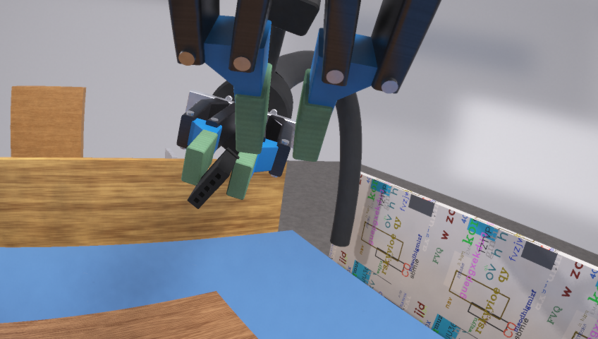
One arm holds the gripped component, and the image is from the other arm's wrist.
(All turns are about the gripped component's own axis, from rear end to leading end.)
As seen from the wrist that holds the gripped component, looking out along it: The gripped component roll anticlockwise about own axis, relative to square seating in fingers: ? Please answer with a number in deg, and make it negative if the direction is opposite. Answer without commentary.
25.8
